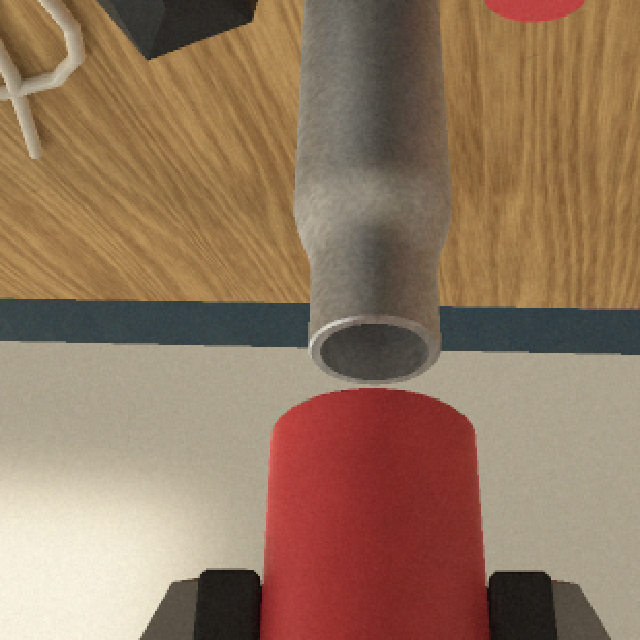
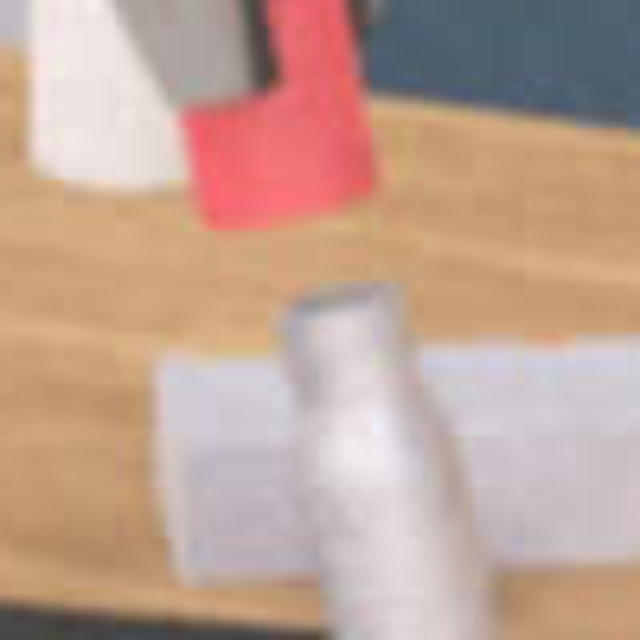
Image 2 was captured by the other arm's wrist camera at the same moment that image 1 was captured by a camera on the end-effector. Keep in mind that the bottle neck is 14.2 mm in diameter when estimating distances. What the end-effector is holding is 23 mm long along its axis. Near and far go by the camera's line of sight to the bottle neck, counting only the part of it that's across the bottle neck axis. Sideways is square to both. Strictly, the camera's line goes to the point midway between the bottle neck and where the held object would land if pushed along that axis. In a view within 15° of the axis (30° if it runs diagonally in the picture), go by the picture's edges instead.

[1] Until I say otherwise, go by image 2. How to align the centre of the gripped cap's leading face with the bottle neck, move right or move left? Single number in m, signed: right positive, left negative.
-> +0.0027
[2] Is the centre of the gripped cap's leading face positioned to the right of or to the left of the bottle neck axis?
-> left
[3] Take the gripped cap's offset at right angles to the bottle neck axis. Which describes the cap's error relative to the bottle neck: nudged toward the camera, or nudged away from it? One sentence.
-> It's nudged away from the camera.
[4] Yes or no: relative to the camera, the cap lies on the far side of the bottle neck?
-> Yes
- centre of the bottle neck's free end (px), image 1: (374, 352)
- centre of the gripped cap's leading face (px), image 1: (373, 437)
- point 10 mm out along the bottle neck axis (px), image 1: (375, 441)
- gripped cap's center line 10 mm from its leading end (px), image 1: (374, 539)
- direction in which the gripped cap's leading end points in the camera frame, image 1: [0.02, -0.71, 0.70]
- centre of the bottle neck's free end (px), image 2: (337, 299)
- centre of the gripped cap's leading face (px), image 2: (291, 204)
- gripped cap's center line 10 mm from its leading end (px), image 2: (272, 114)
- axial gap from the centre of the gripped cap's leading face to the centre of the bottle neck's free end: 0.0109 m
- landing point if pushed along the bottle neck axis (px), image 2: (313, 302)
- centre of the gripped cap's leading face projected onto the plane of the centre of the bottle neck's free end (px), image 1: (372, 338)
